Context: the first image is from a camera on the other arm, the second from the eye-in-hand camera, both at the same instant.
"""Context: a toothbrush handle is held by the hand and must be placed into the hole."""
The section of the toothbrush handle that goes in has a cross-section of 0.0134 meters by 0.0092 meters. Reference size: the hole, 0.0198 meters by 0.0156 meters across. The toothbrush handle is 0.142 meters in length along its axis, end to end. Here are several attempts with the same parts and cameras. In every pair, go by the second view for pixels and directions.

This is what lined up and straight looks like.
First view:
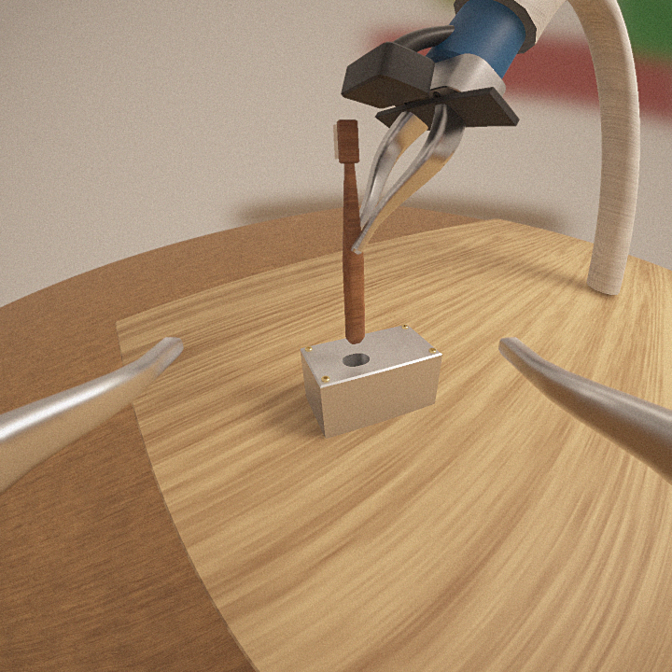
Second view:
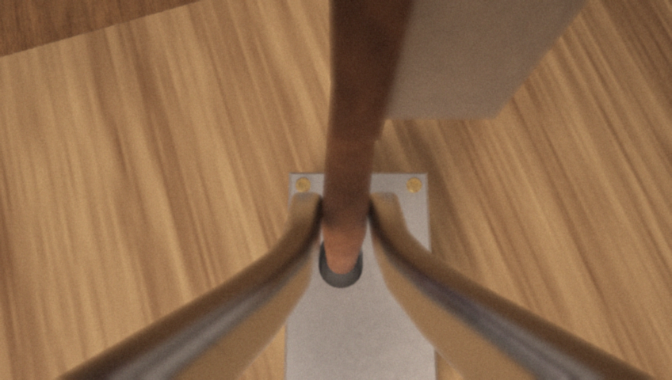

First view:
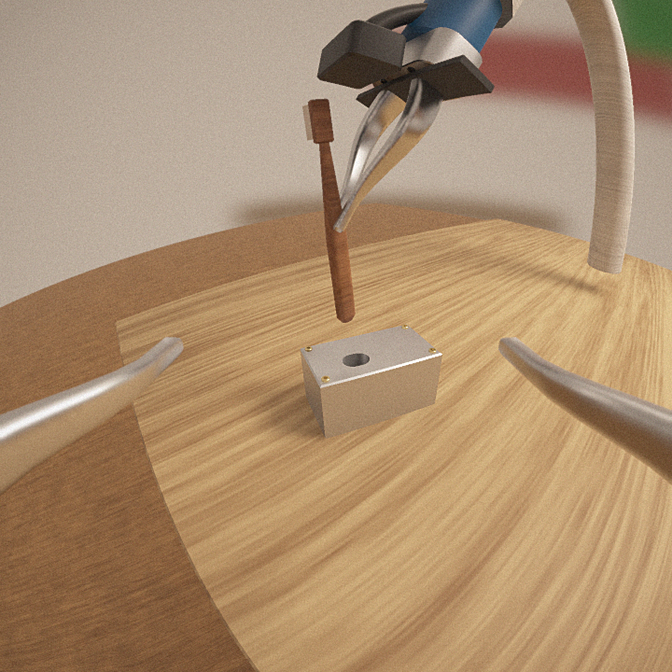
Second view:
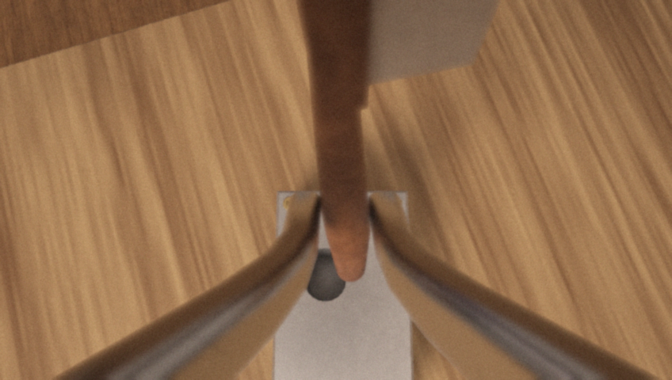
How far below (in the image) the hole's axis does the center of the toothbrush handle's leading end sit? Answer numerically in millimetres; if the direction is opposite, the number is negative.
-2.7
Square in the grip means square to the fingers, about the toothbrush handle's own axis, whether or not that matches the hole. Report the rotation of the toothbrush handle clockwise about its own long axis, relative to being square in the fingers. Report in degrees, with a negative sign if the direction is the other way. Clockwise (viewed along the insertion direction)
-11
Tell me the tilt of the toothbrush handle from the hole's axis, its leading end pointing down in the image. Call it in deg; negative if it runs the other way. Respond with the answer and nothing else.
5
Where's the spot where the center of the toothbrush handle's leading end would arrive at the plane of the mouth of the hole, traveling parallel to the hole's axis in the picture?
(347,267)

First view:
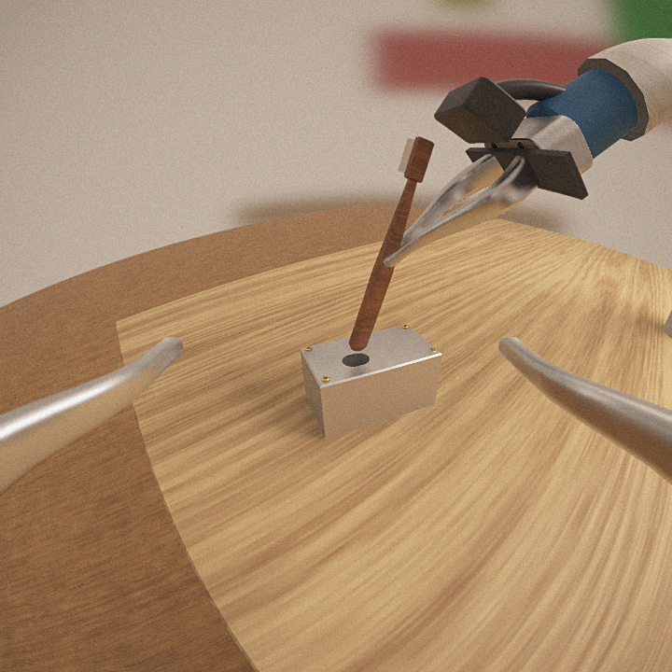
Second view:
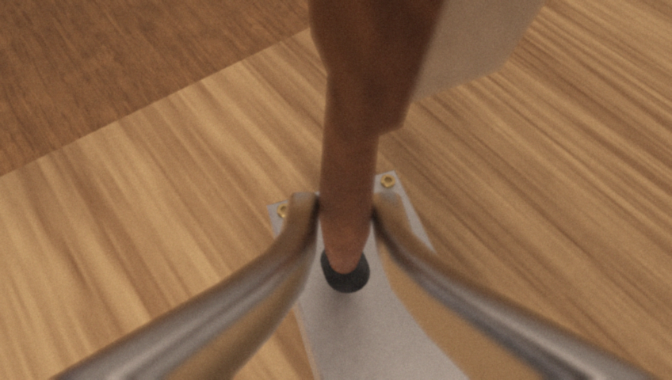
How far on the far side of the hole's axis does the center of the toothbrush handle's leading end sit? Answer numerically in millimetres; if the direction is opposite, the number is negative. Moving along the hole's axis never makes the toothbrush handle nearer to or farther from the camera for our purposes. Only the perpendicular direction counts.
-0.4
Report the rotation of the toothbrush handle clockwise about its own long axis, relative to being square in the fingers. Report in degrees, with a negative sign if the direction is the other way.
-22
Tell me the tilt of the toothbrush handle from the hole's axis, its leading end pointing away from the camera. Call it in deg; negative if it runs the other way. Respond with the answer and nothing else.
18
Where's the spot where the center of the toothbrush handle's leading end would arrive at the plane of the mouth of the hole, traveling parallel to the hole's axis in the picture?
(340,266)

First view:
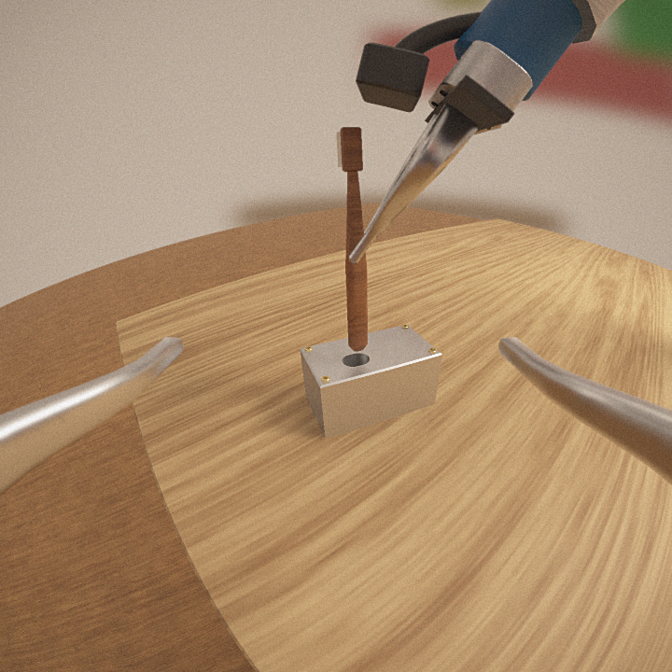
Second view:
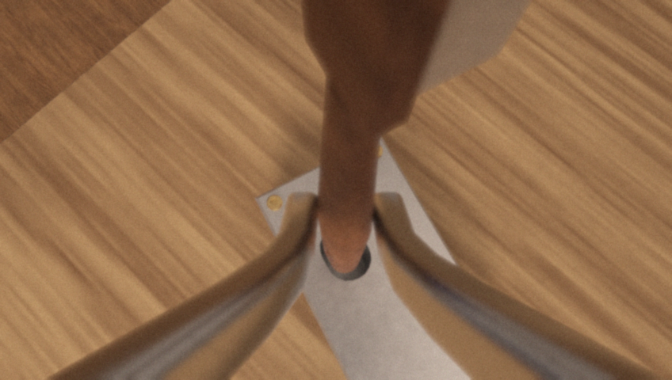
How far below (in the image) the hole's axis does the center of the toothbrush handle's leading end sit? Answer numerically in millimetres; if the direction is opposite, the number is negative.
1.9
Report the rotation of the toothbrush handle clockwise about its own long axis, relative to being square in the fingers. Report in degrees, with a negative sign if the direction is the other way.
-28
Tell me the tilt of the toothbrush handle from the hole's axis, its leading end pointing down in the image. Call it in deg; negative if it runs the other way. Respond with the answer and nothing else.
0
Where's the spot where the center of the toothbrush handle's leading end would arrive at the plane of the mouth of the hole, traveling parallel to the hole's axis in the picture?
(340,257)
